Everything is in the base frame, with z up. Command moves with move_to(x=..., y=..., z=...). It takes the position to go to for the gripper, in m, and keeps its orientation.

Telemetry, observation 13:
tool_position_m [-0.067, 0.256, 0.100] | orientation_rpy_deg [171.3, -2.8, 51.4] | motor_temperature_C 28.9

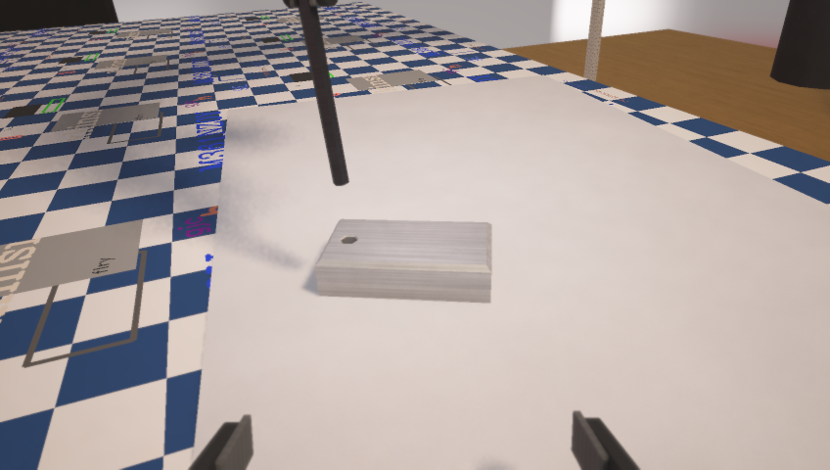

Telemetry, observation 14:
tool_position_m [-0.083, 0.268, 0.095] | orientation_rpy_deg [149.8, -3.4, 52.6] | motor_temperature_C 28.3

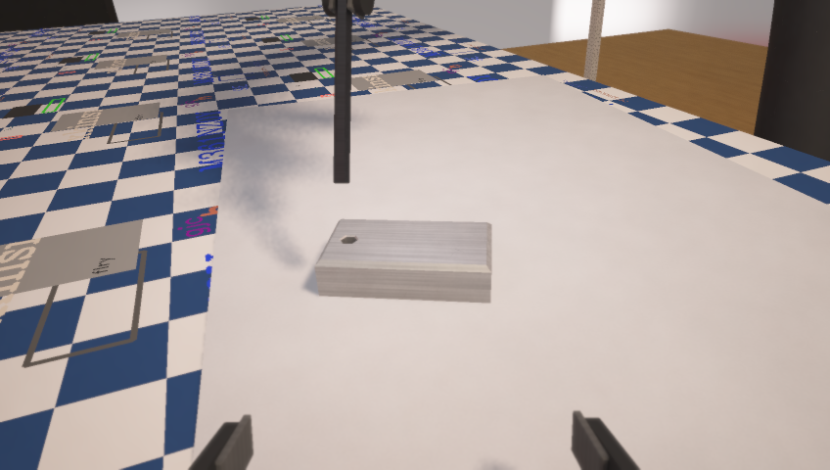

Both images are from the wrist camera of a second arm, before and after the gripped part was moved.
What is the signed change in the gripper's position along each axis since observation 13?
[-0.016, 0.012, -0.005]
